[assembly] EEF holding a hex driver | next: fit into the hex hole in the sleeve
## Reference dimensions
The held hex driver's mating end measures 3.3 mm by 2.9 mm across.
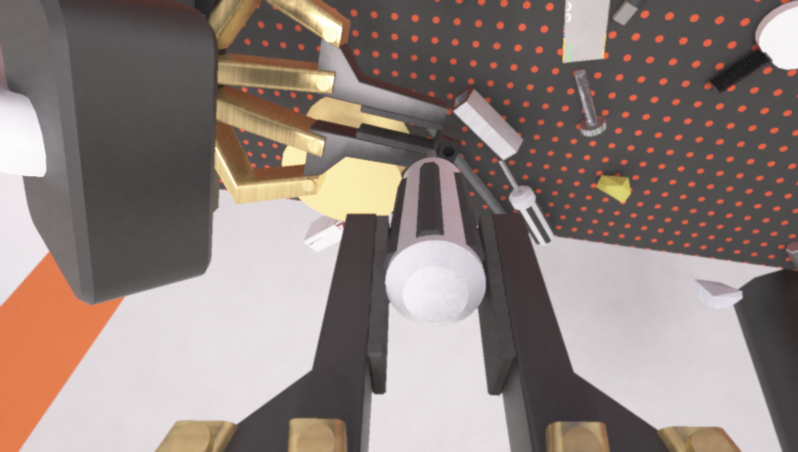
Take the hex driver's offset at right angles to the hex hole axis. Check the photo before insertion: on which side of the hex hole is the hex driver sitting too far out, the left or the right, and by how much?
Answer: The left, 6 mm

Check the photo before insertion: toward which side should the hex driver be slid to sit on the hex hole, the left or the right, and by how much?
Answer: The right, 6 mm

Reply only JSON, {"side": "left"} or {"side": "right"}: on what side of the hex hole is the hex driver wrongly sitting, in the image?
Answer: {"side": "left"}

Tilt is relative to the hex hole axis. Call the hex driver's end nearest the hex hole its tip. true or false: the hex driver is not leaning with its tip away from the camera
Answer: false

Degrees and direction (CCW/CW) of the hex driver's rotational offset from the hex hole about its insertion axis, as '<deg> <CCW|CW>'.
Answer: 21 CCW

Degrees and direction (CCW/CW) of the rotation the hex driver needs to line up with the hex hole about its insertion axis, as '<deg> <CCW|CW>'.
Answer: 21 CW
